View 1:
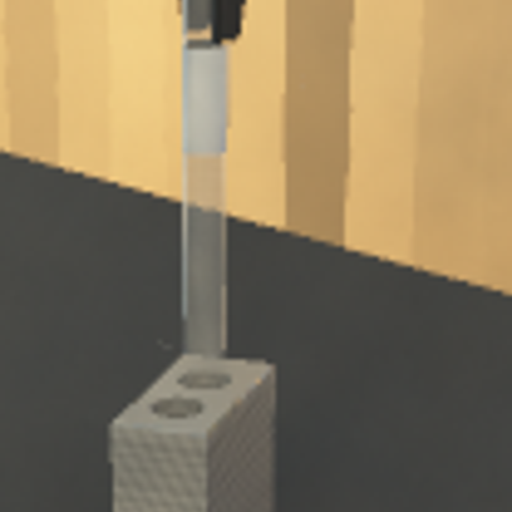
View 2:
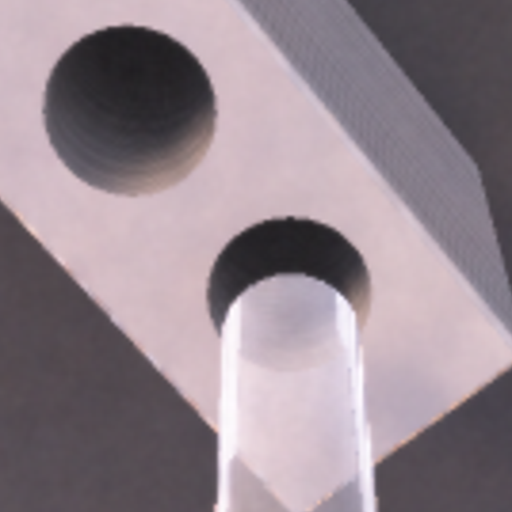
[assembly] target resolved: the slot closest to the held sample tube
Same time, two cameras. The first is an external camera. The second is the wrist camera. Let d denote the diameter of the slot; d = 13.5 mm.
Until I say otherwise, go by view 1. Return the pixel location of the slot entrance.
(204, 380)
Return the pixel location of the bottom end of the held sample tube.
(204, 350)
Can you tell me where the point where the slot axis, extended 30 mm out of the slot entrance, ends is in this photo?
(205, 266)
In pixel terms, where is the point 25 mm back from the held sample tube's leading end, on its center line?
(204, 254)
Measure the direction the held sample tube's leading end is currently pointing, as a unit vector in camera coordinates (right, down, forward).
[0.05, 0.90, 0.43]
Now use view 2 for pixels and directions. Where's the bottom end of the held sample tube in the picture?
(290, 333)
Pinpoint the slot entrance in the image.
(289, 296)
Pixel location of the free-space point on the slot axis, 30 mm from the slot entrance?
(294, 461)
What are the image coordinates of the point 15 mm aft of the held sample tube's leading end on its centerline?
(293, 415)
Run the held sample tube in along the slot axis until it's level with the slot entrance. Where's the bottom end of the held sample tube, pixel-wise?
(289, 294)
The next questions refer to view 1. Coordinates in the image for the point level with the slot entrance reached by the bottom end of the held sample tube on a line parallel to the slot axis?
(204, 380)
